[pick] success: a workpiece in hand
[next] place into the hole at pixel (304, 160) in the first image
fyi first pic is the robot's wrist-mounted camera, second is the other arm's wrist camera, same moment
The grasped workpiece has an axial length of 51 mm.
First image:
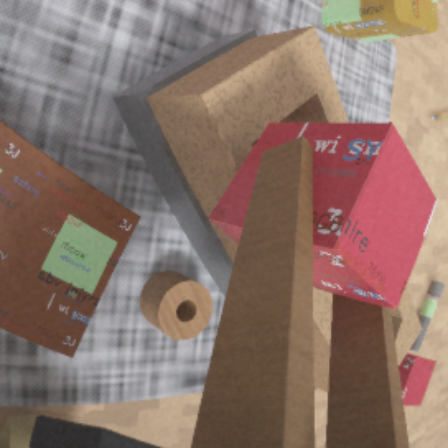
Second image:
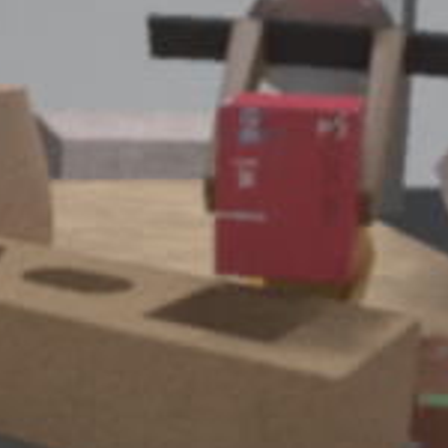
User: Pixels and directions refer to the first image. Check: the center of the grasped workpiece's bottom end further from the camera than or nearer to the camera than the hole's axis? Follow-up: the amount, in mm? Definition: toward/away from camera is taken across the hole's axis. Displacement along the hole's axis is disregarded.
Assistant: Nearer, 24 mm
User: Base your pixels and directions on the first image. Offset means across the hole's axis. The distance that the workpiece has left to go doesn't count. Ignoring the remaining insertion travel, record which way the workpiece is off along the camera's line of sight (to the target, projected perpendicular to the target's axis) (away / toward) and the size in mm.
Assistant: Toward, 24 mm
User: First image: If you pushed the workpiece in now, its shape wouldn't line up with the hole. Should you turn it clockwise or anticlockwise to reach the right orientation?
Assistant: Turn it clockwise.
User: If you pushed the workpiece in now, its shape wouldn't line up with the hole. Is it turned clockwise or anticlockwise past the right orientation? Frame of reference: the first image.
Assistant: It's turned anticlockwise past it.
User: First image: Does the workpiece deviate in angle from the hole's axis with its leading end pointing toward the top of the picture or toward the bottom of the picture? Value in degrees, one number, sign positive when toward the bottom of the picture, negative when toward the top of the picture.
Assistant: 0
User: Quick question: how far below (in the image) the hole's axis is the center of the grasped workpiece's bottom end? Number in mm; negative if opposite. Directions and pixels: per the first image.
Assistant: 17
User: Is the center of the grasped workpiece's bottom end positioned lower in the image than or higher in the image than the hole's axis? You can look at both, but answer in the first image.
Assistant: Lower
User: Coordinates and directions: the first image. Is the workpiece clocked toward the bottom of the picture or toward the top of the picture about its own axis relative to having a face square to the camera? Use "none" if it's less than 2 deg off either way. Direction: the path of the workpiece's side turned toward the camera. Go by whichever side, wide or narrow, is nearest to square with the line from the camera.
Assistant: Up
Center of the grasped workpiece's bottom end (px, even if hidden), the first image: (271, 202)
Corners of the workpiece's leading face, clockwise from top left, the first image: (267, 125), (320, 189), (276, 273), (209, 217)
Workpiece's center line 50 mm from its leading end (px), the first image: (394, 220)
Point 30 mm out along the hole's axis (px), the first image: (364, 164)
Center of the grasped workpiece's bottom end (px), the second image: (288, 263)
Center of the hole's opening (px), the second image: (236, 312)
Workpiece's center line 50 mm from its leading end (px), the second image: (294, 103)
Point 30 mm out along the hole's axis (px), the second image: (242, 210)
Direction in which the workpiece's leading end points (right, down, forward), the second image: [-0.03, 0.97, 0.26]
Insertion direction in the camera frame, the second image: [-0.05, 0.97, 0.24]
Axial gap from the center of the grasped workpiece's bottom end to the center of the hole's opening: 9 mm
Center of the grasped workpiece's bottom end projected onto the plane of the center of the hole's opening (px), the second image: (286, 291)
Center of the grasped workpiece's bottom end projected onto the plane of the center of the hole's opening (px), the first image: (254, 199)
